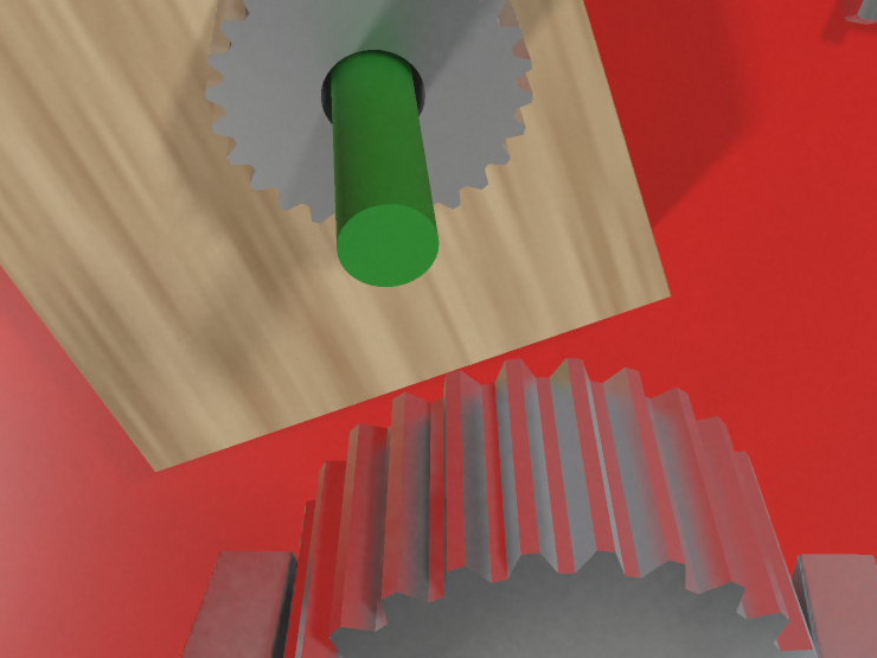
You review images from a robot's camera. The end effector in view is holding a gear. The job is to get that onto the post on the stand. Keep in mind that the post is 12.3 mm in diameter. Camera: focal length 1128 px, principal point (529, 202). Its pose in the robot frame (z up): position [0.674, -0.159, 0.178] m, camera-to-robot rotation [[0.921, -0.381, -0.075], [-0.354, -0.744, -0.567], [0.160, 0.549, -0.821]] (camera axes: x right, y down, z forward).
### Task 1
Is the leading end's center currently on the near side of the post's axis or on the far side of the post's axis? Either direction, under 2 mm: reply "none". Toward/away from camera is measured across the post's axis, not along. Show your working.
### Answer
Leading end at (534, 541), post at (388, 246)
Gap along the axis ≈ 34.0 mm
Pushed straight on, it lands at (491, 332)
Its miss has a component of 100.8 px to the far side
Scale that way ≈ 6.31 px/mm
Offset = 100.8 / 6.31 = 16.0 mm
Final answer: Far side
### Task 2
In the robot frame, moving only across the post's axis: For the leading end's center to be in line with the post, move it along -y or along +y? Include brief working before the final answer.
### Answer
Move right ≈ -11.0 mm, along [0.96, -0.28, 0.00]
Move to the far side ≈ -16.0 mm, along [-0.28, -0.96, 0.00]
y: -11.0 × -0.28 + -16.0 × -0.96 = 18.4 mm
Final answer: +y
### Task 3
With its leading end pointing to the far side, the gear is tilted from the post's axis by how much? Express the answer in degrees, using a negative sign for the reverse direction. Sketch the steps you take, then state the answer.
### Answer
If it were straight, the gear would be seen about 51° from end-on
It's seen about 47° from end-on
Its back end leans 51 - 47 = 4° to the near side, so its leading end points to the far side
Final answer: 4
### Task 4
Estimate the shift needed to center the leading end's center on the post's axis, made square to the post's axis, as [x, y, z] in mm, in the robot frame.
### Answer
[-6.0, 18.4, 0.0]
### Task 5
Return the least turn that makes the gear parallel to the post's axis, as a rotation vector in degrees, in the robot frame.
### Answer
[6, 3, 0]
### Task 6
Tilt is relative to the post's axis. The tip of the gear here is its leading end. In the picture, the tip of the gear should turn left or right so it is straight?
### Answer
left
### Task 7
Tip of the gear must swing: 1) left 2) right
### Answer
1
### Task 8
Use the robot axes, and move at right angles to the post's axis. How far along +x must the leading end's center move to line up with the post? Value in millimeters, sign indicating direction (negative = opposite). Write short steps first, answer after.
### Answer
Move right ≈ -11.0 mm, along [0.96, -0.28, 0.00]
Move to the far side ≈ -16.0 mm, along [-0.28, -0.96, 0.00]
x: -11.0 × 0.96 + -16.0 × -0.28 = -6.1 mm
Final answer: -6.1
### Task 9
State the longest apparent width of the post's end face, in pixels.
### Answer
102 px
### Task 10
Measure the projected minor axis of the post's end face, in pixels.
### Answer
82 px
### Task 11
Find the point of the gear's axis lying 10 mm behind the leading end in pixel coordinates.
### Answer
(542, 619)
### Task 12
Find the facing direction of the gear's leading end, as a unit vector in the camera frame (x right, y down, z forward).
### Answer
[-0.07, -0.50, 0.87]
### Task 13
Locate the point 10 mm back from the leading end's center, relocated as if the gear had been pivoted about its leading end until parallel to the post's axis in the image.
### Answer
(551, 623)
